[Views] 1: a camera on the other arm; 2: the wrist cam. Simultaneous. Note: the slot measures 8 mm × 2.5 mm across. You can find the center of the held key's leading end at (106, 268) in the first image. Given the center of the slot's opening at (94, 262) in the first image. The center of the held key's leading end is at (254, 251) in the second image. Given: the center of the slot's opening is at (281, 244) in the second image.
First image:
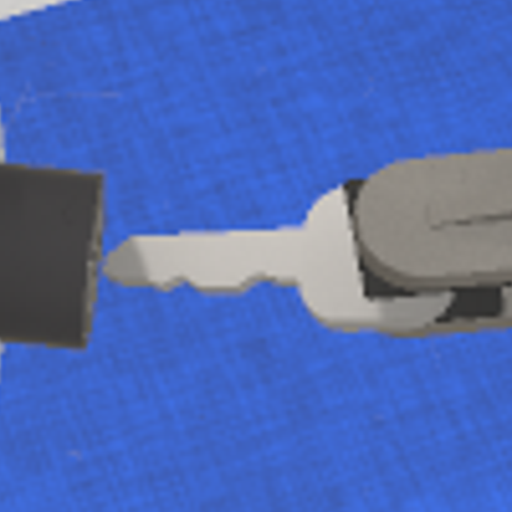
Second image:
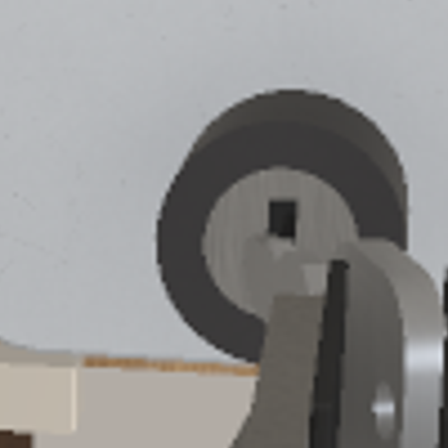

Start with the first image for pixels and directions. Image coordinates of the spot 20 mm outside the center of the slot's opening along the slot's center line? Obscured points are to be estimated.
(256, 279)
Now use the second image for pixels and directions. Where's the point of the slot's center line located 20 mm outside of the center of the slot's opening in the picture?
(260, 314)
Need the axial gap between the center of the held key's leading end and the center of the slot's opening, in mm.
1 mm
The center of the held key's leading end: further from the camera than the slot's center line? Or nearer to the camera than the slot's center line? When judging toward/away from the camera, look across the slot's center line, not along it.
further
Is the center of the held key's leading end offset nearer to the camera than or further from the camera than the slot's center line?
further
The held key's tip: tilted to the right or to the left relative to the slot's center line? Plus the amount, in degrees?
left, 19 degrees
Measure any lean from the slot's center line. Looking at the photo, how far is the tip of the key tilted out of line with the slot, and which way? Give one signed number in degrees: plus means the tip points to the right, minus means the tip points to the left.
-19°
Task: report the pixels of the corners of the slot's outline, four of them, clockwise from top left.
(269, 198), (298, 200), (292, 289), (264, 287)
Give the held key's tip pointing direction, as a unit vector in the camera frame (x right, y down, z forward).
[-0.35, -0.08, 0.93]
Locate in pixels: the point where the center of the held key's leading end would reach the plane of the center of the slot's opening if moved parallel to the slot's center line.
(256, 247)
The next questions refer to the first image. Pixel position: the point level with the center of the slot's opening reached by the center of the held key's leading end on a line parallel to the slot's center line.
(95, 267)
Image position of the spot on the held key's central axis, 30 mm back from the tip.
(341, 257)
